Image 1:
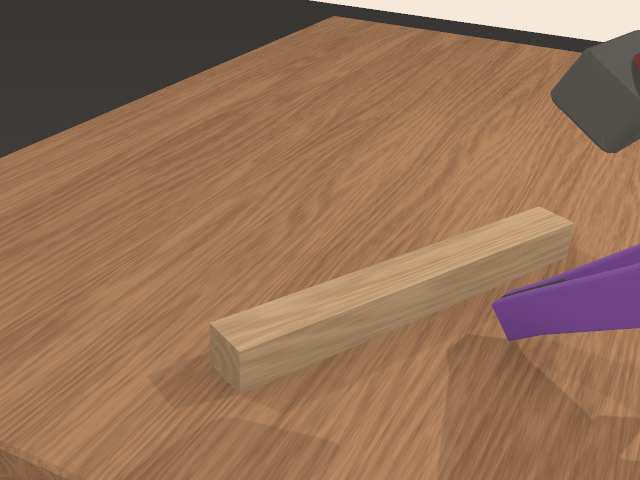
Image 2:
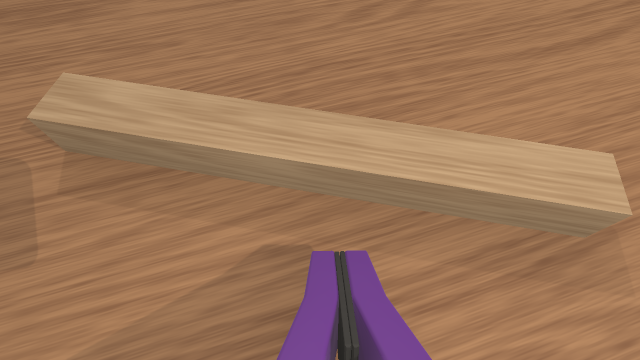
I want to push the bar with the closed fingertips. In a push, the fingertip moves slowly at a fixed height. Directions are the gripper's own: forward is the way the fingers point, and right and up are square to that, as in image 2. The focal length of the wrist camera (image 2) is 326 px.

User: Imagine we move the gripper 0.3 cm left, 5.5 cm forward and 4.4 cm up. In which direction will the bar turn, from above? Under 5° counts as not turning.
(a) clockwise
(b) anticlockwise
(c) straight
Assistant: b
